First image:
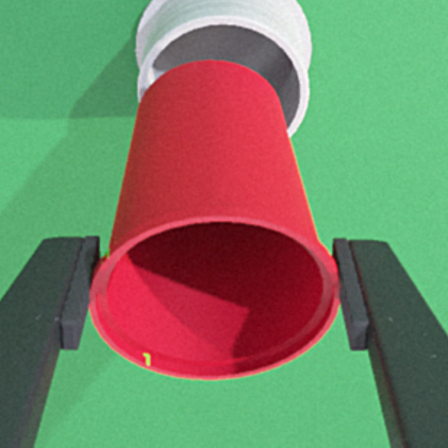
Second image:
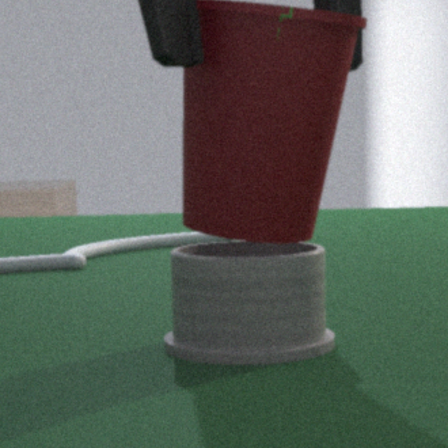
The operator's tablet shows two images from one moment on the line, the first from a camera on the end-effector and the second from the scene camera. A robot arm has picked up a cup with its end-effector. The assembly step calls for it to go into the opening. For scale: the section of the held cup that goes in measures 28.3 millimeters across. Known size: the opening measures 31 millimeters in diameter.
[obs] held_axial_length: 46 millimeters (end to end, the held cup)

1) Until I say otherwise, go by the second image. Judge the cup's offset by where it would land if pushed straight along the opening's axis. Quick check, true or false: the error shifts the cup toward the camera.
True

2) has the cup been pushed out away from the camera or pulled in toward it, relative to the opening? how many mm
pulled in toward the camera, 3.9 mm

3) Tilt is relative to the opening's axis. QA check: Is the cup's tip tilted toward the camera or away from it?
The tip is tilted 5° away from the camera.

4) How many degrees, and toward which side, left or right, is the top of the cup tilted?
7 degrees, right

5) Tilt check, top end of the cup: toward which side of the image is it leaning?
Right

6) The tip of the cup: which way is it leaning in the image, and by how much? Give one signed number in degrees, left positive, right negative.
7°
